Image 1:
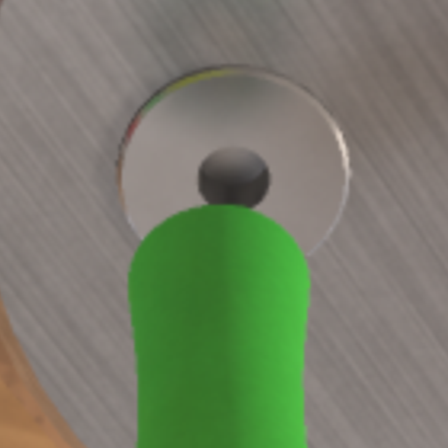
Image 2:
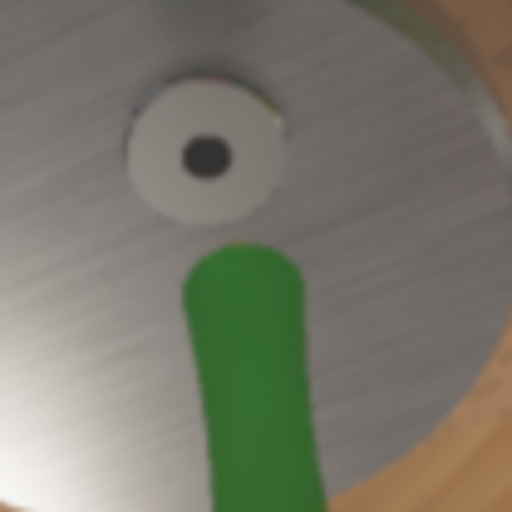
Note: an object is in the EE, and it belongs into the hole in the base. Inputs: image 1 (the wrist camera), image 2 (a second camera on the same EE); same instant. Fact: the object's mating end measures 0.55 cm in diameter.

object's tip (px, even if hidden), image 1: x=217, y=254
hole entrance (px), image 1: x=233, y=179
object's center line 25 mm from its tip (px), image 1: x=220, y=415
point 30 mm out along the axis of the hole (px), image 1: x=239, y=348
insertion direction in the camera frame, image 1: [-0.01, -0.52, 0.86]
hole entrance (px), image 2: x=206, y=157
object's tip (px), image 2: x=239, y=259
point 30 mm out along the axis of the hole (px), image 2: x=227, y=343
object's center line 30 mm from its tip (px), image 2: x=263, y=466
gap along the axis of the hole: 18 mm
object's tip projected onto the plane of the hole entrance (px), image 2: x=225, y=148
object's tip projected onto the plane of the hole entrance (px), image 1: x=216, y=157
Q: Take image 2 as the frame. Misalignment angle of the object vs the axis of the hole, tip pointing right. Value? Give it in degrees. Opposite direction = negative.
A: 0
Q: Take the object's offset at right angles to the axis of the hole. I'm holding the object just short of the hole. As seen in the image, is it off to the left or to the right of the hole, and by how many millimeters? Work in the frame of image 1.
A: To the left, 1 mm
